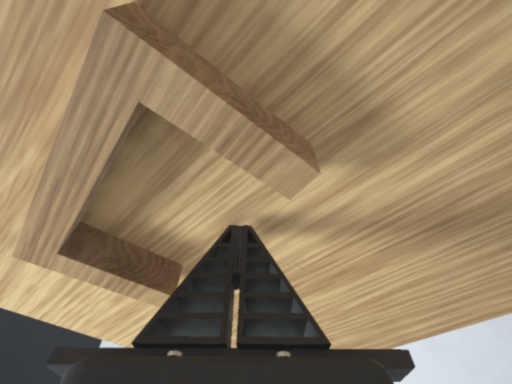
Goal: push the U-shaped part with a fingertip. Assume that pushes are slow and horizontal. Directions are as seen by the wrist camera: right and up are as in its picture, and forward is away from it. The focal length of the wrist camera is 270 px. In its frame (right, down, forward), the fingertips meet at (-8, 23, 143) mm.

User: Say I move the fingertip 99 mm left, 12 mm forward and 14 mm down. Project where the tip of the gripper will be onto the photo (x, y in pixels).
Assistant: (71, 255)

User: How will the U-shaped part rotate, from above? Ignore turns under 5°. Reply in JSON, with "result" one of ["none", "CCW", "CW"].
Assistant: {"result": "CW"}

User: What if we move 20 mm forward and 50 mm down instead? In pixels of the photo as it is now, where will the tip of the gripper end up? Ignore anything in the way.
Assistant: (242, 311)

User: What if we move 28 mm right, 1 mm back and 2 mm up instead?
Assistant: (292, 231)

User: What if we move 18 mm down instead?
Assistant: (240, 268)

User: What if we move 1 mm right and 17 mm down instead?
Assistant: (242, 265)

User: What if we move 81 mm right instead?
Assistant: (393, 234)
